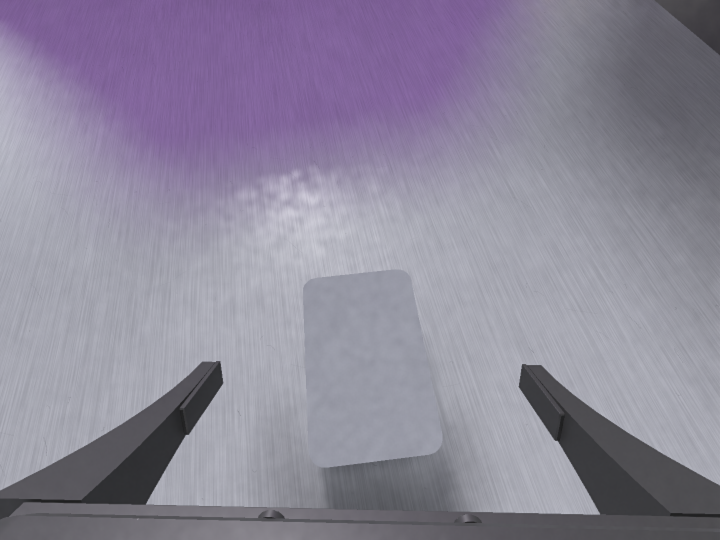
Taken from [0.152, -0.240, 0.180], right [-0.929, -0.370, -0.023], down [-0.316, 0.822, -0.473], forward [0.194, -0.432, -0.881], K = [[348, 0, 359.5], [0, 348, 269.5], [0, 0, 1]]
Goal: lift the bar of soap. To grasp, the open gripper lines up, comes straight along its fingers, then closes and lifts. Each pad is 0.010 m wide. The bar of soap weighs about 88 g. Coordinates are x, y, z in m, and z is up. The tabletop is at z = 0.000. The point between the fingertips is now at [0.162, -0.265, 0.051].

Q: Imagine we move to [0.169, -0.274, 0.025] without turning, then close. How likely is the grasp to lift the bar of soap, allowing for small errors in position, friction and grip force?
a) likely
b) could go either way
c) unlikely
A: b

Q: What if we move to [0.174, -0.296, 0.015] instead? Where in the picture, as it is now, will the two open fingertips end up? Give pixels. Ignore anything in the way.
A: [261, 319] and [477, 321]
